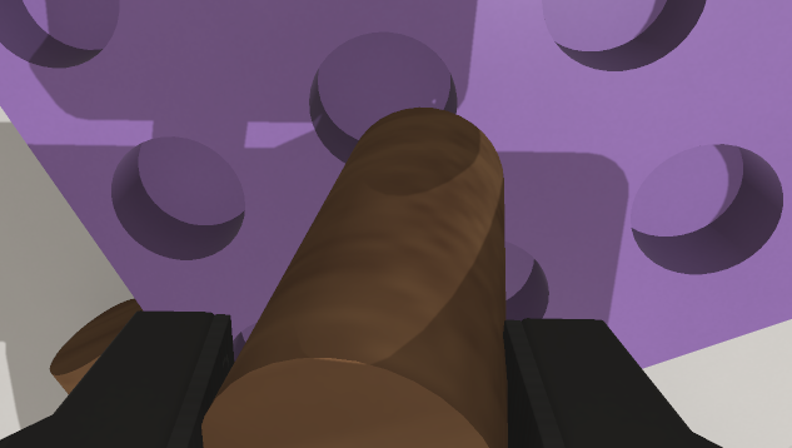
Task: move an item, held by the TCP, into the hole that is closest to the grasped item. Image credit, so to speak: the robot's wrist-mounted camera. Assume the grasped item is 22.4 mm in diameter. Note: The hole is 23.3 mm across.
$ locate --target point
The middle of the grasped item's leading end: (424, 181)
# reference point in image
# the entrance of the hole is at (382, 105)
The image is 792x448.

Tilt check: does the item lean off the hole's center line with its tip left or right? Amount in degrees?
8° right
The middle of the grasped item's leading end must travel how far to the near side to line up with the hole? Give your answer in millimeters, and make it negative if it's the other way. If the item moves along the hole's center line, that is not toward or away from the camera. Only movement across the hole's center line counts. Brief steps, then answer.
Tip at (424, 181), hole at (382, 105)
Gap along the axis ≈ 12.3 mm
Pushed straight in, it lands at (421, 150)
Its miss has a component of 46.5 px to the far side
Scale that way ≈ 5.92 px/mm
Offset = 46.5 / 5.92 = 7.9 mm
Final answer: 7.9
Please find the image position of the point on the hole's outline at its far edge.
(385, 173)
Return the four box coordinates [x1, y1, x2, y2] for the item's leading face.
[348, 107, 503, 249]
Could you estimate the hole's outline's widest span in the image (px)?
148
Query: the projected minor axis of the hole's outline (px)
140
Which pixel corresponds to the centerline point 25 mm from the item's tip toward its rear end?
(401, 270)
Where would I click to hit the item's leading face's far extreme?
(425, 249)
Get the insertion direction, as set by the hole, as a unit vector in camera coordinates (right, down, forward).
[0.08, -0.36, 0.93]
